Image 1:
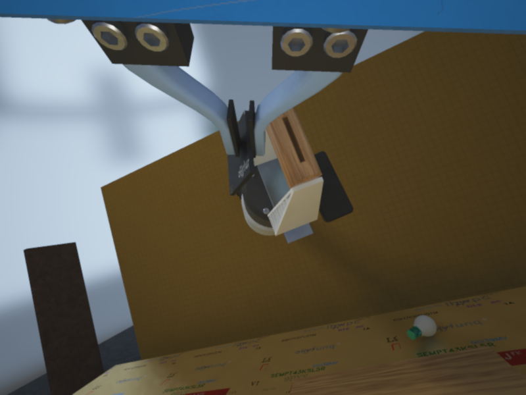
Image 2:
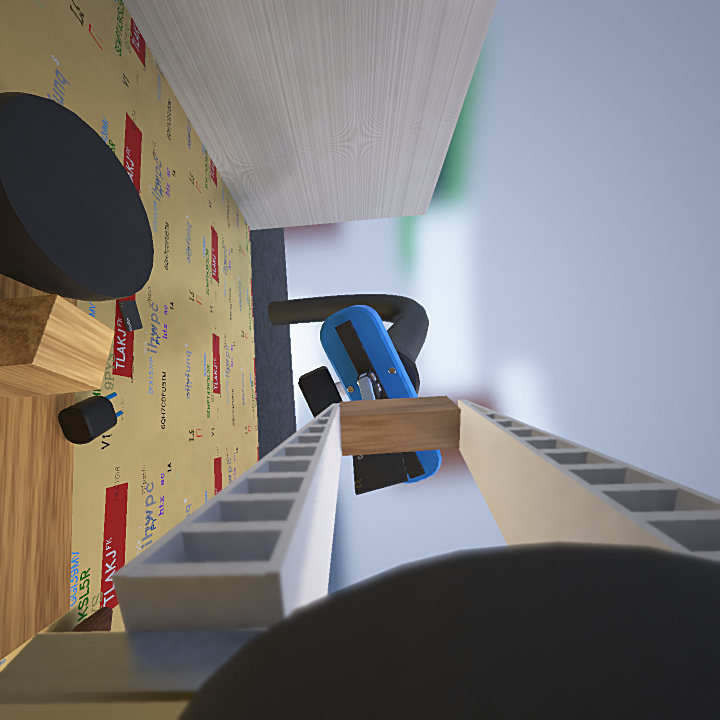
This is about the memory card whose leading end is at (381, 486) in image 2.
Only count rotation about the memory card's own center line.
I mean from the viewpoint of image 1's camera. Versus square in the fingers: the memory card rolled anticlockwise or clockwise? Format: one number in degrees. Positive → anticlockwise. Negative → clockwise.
9

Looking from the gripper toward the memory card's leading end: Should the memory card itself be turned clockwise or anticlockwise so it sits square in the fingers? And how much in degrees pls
9° clockwise

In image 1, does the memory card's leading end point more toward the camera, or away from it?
Away
